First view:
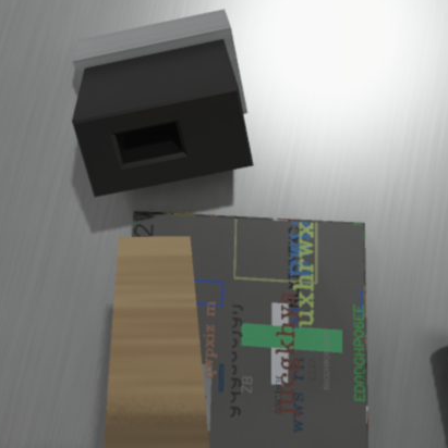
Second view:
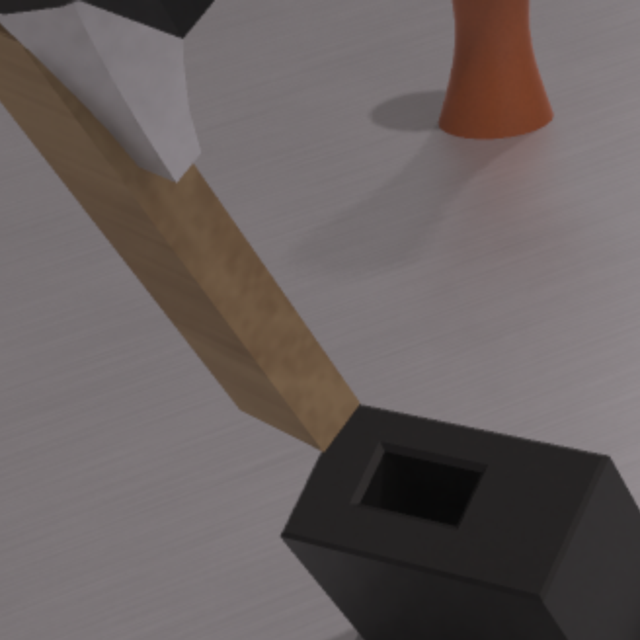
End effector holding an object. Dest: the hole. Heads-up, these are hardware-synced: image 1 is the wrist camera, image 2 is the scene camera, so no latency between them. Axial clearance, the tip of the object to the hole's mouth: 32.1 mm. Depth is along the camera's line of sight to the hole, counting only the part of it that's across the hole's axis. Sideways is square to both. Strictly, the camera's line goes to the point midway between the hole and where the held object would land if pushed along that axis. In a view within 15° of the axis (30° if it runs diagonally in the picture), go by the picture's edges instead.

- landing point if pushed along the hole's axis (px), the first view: (153, 171)
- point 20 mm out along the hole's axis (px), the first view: (149, 188)
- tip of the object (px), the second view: (300, 407)
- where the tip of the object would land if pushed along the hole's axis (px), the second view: (391, 531)
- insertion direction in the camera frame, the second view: [0.44, 0.42, 0.79]
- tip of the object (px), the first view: (154, 251)
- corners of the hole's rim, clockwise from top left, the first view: (114, 136), (176, 123), (183, 153), (122, 166)
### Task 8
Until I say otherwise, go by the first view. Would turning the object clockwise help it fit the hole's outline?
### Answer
No.
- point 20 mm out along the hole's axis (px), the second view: (364, 408)
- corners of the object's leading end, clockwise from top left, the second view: (276, 363), (361, 403), (324, 453), (240, 411)
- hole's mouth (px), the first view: (149, 145)
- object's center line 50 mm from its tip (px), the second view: (121, 165)
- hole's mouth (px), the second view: (417, 485)
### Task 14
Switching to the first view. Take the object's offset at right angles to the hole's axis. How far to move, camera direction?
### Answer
7 mm toward the camera.
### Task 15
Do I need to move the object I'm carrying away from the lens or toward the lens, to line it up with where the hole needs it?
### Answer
I need to move it toward the lens.
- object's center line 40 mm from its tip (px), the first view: (156, 417)
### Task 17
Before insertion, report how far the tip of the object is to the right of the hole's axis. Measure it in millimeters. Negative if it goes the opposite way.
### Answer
1
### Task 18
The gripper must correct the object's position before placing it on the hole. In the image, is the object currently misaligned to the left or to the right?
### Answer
To the right
